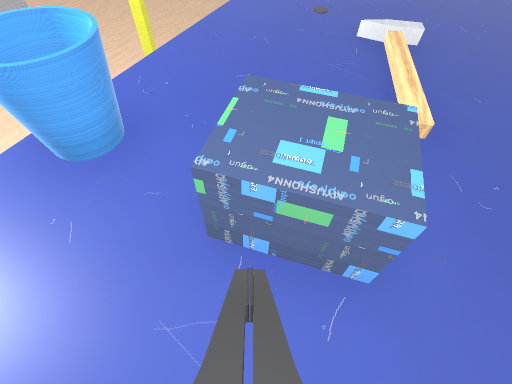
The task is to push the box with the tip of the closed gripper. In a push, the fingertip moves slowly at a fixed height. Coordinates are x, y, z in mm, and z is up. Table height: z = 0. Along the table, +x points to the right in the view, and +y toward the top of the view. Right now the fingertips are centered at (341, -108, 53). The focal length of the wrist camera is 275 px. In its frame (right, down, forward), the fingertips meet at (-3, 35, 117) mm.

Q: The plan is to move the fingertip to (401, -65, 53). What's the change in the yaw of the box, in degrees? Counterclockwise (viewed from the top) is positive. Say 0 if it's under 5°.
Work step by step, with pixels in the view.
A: The push goes from (249, 275) to (365, 196).
In the view, it goes mostly right.
The center of mass is at (305, 175). Projected to the push's height, it's at (310, 155).
The push's line passes below the center of mass.
Pushing right, below the center of mass, turns it counterclockwise.
Answer: 22
